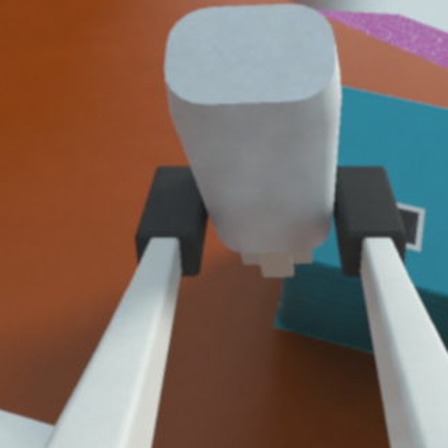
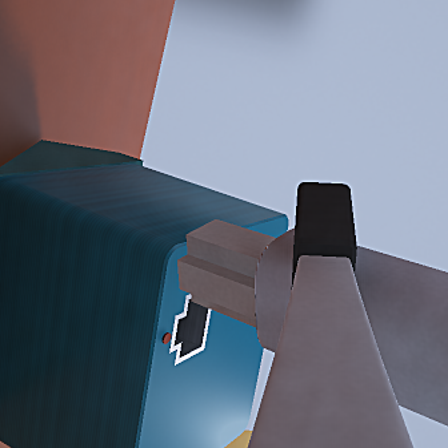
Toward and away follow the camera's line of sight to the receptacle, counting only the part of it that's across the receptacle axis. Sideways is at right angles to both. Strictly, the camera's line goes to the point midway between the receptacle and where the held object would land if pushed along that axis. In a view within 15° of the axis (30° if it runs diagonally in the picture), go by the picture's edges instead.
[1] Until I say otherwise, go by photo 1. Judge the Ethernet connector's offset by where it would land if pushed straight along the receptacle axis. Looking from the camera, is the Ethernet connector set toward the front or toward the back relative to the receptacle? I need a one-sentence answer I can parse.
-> It is set toward the front.

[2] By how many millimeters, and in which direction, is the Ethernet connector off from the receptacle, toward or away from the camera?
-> 14.8 mm toward the camera

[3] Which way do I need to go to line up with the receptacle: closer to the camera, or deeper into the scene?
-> Deeper into the scene.

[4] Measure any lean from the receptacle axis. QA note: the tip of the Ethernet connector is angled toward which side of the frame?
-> Right

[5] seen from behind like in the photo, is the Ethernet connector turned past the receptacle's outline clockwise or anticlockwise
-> anticlockwise

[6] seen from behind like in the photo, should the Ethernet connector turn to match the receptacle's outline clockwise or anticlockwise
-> clockwise

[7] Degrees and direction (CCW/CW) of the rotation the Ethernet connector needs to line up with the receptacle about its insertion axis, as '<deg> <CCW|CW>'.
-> 14 CW

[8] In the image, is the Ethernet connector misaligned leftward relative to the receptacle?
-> Yes

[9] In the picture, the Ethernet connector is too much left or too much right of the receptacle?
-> Too much left

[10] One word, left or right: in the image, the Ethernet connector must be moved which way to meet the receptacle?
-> right

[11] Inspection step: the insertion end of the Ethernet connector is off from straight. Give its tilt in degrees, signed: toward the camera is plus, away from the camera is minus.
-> -6°

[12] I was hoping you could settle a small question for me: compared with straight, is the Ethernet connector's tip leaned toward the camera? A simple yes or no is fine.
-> No

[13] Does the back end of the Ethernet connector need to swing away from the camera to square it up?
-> Yes
